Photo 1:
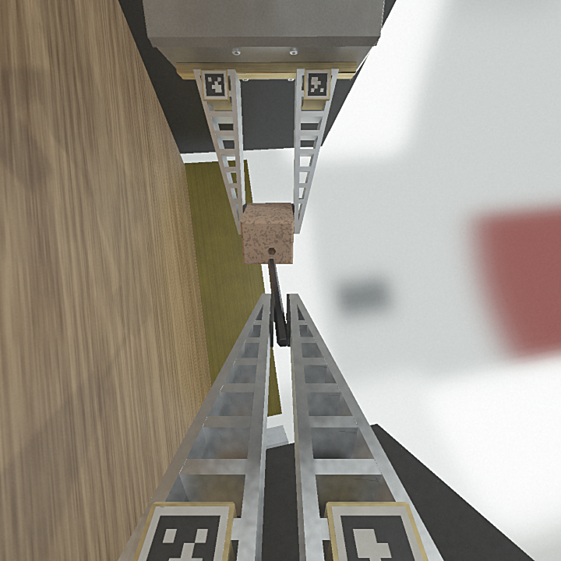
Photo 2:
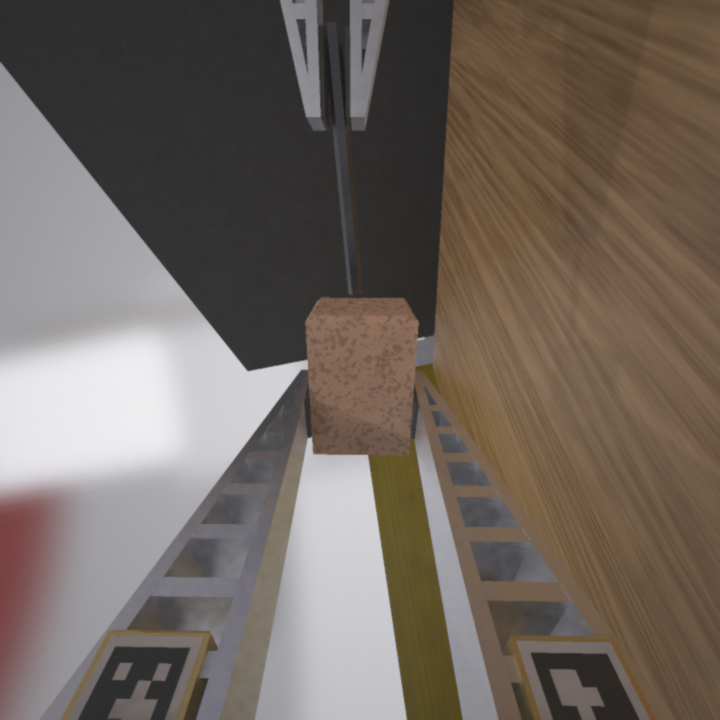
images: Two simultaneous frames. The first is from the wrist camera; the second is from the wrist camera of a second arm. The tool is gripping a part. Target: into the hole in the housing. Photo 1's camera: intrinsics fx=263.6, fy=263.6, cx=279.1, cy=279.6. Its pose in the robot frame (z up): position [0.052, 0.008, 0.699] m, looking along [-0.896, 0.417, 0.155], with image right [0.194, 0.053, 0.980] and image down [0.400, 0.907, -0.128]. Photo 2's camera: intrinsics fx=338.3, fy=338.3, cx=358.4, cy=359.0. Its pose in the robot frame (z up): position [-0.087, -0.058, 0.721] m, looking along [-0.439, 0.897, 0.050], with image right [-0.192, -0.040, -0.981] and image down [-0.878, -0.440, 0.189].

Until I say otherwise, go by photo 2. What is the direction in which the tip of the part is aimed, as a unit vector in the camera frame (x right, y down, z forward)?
[0.09, 0.93, 0.35]
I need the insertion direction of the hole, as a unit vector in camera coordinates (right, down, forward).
[0.00, 0.93, 0.37]
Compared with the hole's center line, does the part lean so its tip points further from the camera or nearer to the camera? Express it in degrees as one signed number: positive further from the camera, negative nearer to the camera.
-1
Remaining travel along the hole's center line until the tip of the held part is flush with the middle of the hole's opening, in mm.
2.3 mm
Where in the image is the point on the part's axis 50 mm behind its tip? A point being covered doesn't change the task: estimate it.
[342, 146]
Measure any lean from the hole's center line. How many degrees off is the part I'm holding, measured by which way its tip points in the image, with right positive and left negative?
5°
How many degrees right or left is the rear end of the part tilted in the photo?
5° left.
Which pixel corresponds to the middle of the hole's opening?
[354, 302]
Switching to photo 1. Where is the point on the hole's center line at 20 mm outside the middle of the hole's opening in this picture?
[270, 263]
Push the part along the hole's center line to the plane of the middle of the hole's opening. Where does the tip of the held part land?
[271, 260]
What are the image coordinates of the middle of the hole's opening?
[271, 251]
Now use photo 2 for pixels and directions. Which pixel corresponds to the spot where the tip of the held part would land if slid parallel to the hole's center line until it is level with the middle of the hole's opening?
[355, 299]
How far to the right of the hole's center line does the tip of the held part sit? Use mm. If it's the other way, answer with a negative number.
0.4
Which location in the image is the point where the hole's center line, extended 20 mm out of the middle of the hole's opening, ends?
[354, 246]
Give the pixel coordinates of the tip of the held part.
[355, 293]
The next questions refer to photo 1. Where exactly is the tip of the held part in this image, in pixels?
[271, 261]
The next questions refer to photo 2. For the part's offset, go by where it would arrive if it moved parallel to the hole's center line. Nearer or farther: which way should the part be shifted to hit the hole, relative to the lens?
Nearer
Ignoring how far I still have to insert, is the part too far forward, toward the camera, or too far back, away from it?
It's too far back.
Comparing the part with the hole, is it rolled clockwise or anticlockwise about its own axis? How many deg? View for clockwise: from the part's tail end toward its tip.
Unclear from this view: somewhere between 26° clockwise and 6° anticlockwise. A closer look or another angle would help.
